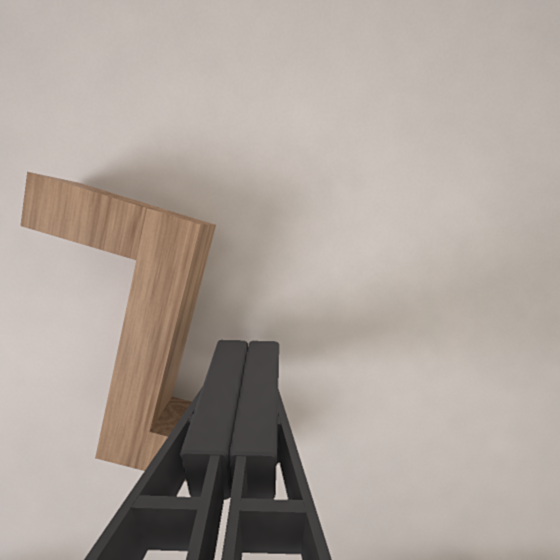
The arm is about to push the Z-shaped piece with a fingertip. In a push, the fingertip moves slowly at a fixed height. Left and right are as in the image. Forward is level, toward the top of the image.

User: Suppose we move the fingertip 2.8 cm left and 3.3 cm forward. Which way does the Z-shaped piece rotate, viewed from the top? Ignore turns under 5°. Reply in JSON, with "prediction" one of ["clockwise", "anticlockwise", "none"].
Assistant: {"prediction": "anticlockwise"}
